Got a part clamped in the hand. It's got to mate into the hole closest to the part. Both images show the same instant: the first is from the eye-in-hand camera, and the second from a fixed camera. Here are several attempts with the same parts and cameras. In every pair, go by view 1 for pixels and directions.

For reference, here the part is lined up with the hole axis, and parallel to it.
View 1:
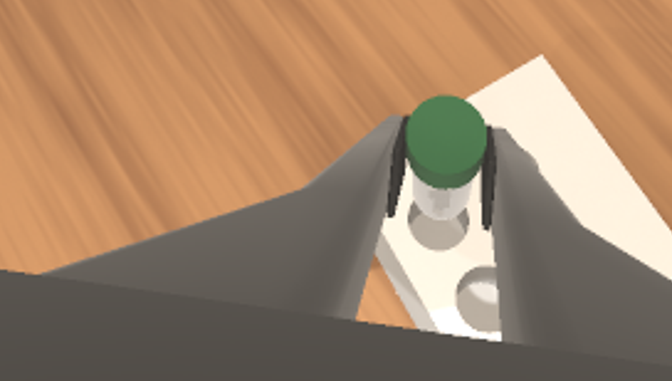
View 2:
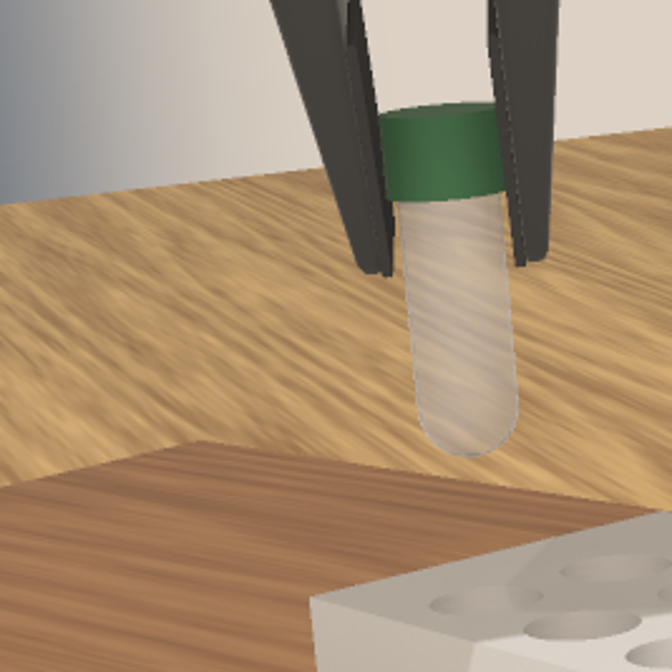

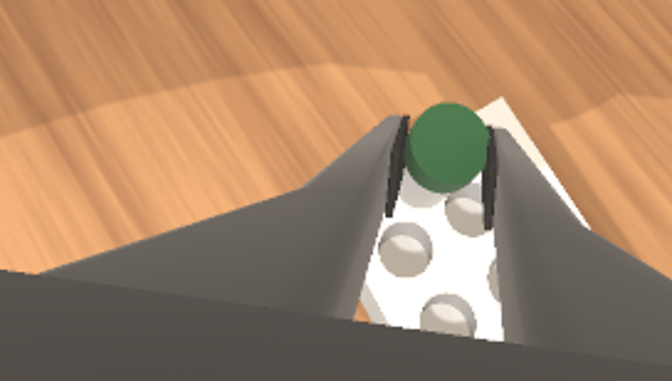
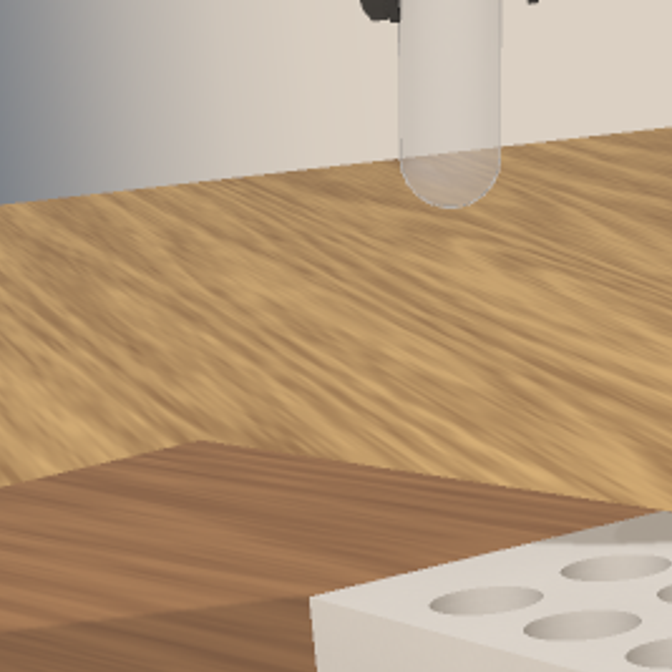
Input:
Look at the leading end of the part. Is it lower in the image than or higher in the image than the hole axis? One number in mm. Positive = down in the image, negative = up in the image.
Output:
-4.3
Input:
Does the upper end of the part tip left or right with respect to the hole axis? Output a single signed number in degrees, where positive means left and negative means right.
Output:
-5
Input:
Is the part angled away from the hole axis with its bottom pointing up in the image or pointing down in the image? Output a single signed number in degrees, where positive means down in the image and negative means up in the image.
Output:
-4
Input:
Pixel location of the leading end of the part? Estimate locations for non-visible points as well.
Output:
(417, 184)
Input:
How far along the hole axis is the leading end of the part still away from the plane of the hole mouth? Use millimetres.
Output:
44.8 mm

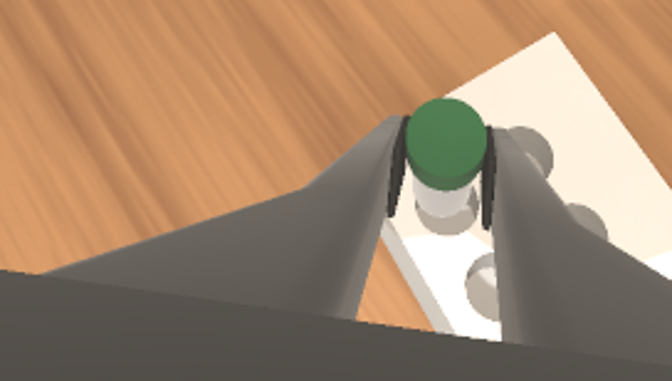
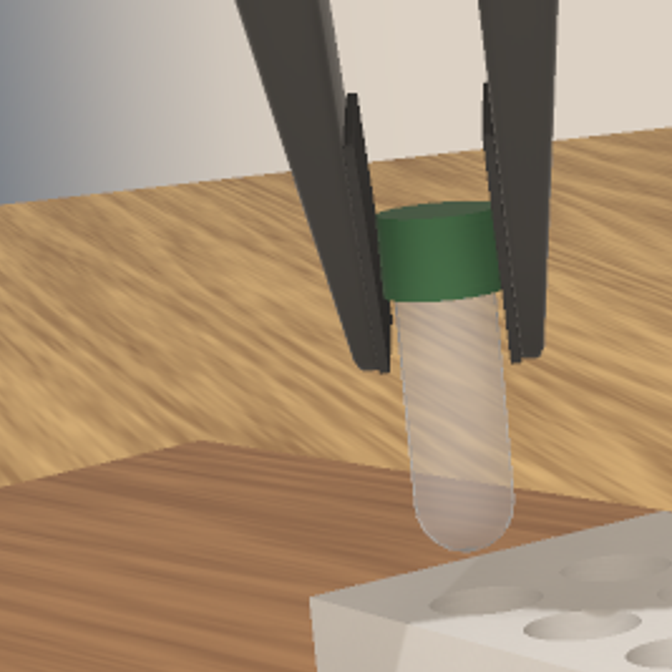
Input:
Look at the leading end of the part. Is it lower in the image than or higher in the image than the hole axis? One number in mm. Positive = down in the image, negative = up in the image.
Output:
-0.5
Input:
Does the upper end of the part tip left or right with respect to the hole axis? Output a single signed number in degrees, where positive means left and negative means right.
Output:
0
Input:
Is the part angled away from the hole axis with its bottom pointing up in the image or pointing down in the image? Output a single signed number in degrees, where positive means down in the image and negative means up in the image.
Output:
0
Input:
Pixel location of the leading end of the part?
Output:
(440, 193)
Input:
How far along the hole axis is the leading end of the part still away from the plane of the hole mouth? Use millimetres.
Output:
6.1 mm
